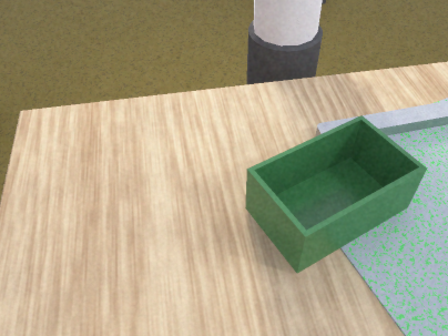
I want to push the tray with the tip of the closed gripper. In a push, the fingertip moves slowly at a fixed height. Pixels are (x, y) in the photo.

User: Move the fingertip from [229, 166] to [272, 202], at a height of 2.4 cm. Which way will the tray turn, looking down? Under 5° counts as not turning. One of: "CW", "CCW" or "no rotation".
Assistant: CCW
